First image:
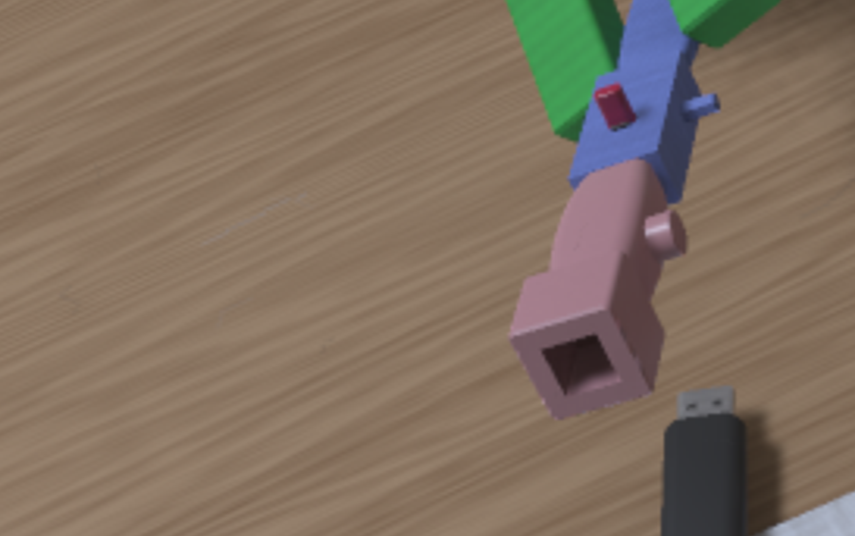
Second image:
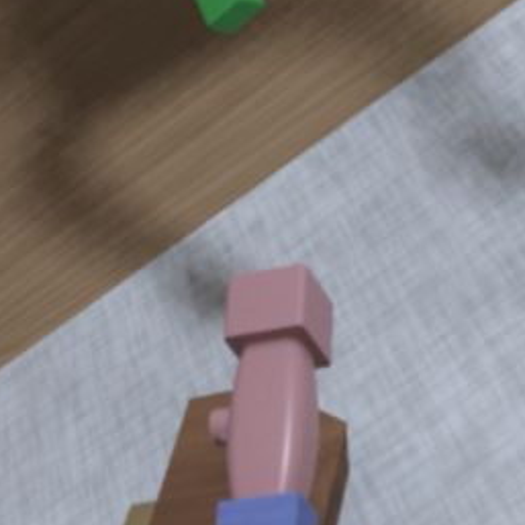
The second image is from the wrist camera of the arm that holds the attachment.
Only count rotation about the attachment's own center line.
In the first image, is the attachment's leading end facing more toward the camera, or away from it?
Toward

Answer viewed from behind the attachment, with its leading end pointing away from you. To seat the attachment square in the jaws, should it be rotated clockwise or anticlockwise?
Clockwise

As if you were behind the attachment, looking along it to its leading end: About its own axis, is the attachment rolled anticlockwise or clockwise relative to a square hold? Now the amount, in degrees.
Anticlockwise, 19 degrees

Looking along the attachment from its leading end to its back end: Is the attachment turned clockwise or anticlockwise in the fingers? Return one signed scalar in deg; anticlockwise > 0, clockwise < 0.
-19

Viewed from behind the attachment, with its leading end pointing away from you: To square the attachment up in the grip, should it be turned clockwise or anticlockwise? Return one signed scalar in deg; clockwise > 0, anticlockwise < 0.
19
